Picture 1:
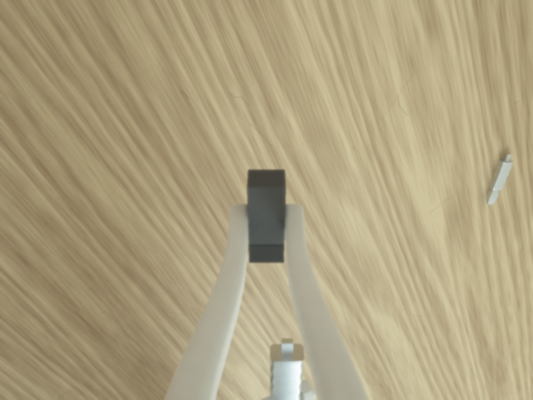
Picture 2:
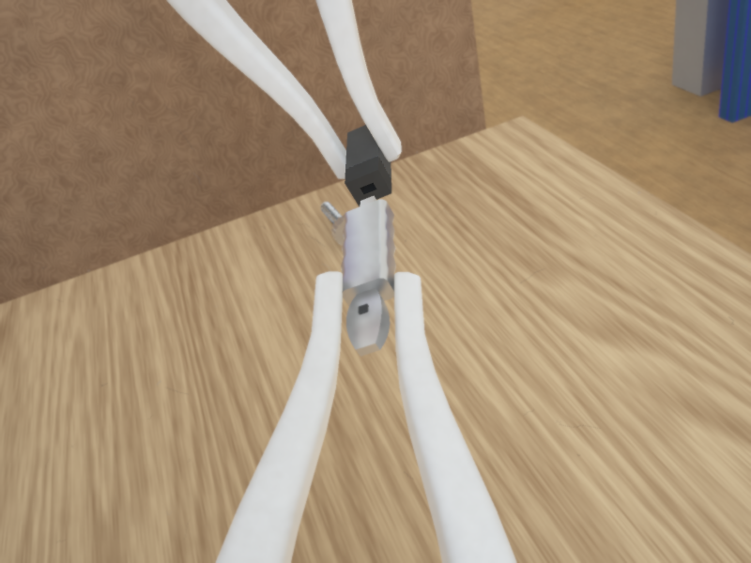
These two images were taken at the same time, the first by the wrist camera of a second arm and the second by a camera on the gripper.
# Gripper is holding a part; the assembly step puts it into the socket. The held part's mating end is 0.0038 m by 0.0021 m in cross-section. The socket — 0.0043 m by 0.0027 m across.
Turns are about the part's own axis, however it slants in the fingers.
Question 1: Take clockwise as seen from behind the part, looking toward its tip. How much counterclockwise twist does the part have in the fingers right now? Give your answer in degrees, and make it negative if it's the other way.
+26
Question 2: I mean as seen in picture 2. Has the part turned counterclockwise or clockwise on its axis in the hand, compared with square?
counterclockwise
